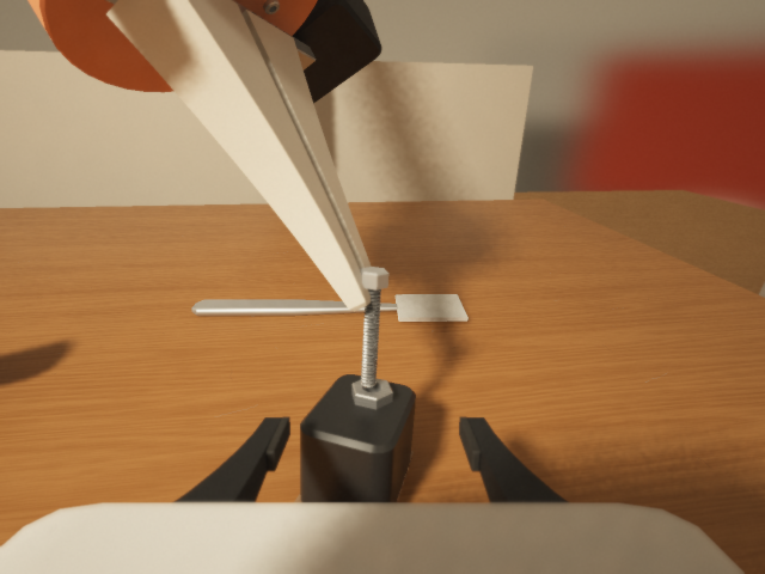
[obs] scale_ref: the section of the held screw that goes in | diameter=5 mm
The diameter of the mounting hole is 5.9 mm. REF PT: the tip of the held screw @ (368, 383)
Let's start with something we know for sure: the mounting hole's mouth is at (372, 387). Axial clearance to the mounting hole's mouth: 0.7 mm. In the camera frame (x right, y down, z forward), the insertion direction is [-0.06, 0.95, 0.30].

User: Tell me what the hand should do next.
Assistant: Move the held screw 1.3 mm right and 0.8 mm toward the camera. Then slide it straight in.
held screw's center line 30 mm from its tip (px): (373, 295)
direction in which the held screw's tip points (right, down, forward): [-0.06, 0.95, 0.30]
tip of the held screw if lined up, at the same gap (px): (372, 385)
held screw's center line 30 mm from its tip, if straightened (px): (373, 295)
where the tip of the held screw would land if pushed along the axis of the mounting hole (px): (368, 385)
